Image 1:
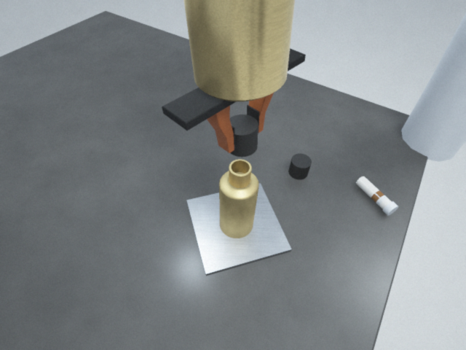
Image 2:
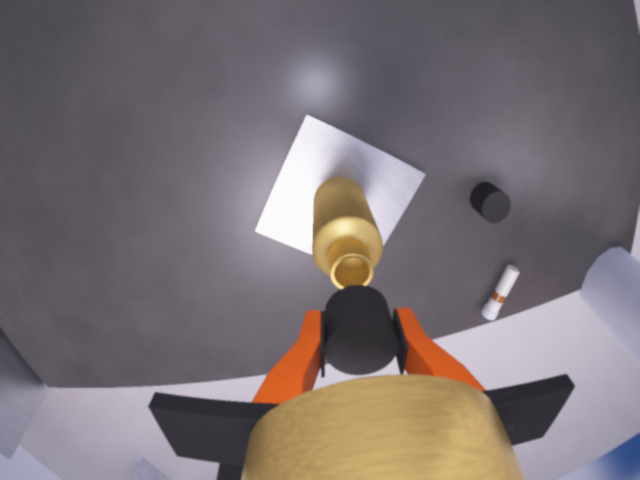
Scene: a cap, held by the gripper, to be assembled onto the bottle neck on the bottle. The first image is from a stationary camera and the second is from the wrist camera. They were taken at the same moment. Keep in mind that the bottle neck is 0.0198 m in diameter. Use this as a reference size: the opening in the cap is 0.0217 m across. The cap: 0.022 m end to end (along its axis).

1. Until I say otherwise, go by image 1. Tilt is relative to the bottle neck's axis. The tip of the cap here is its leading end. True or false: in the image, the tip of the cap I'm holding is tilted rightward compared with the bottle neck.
True

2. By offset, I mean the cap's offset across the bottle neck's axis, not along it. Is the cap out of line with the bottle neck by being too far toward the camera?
Yes
